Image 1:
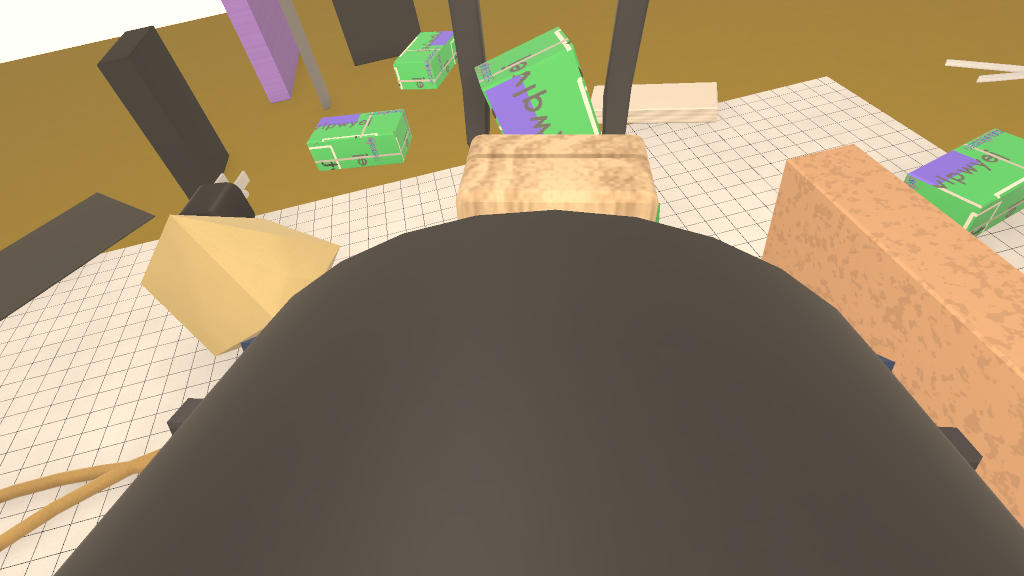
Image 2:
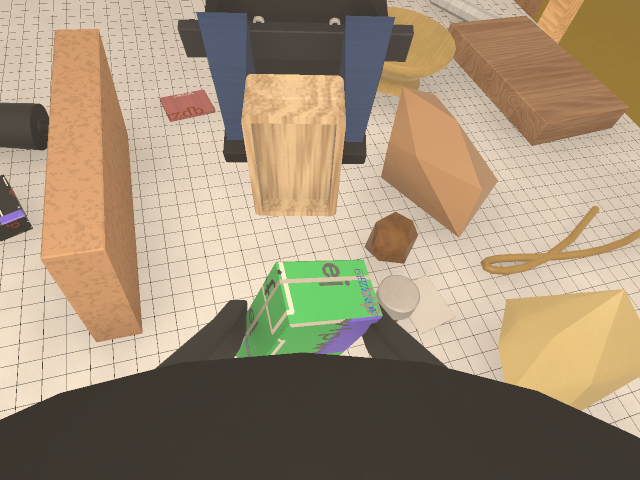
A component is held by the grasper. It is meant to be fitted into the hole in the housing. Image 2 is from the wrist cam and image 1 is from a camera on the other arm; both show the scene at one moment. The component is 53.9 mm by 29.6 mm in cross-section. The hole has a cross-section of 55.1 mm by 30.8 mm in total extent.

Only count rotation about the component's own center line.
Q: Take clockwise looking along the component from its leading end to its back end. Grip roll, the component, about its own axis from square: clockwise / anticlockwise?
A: Anticlockwise
